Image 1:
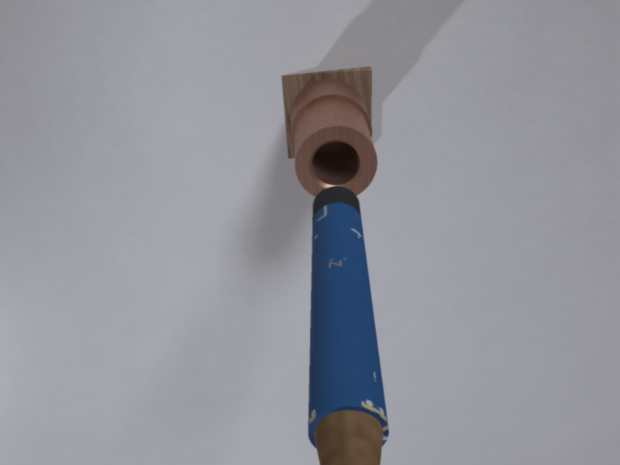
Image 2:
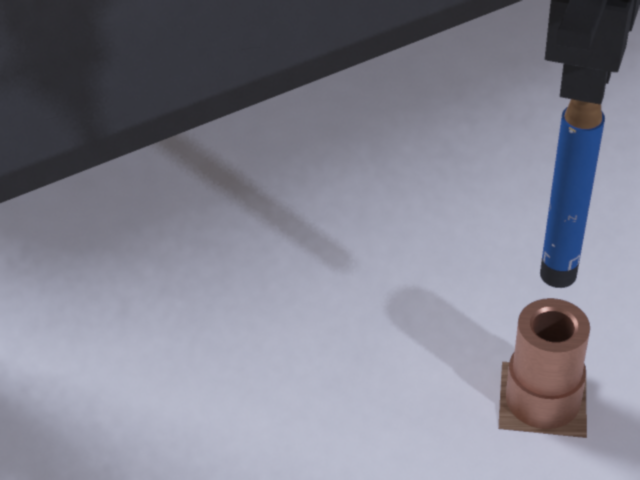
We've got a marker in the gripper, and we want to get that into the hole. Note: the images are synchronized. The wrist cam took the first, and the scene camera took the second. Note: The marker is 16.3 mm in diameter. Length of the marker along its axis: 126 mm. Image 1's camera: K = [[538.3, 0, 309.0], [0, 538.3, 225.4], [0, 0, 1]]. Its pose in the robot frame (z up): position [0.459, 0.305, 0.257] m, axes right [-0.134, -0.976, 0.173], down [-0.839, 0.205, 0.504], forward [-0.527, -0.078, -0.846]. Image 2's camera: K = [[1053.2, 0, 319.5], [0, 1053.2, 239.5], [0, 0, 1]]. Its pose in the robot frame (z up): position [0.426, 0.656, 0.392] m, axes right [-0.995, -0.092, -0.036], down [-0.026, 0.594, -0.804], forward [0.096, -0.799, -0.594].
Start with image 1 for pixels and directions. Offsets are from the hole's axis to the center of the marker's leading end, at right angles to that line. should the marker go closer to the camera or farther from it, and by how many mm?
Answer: farther from the camera, 1.8 mm

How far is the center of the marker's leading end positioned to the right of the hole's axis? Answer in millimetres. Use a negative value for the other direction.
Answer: -2.3

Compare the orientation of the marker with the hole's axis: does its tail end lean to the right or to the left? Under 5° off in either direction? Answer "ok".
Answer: ok
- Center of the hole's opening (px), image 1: [336, 165]
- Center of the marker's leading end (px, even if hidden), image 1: [336, 205]
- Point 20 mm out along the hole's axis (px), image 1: [339, 187]
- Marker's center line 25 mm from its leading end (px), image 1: [338, 245]
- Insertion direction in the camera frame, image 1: [-0.03, -0.52, 0.85]
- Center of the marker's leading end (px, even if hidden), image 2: [558, 275]
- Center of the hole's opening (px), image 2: [553, 324]
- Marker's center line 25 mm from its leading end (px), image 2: [564, 237]
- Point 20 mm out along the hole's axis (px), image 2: [558, 296]
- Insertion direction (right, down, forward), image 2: [0.06, 0.71, 0.70]
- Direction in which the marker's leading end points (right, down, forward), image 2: [0.06, 0.68, 0.73]
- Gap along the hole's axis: 36.2 mm
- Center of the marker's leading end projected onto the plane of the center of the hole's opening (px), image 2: [550, 328]
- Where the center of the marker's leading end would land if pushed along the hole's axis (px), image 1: [330, 162]

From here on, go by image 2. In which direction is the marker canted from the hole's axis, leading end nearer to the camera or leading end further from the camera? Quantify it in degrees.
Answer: Further, 2°

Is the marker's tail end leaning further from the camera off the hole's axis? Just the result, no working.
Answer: No
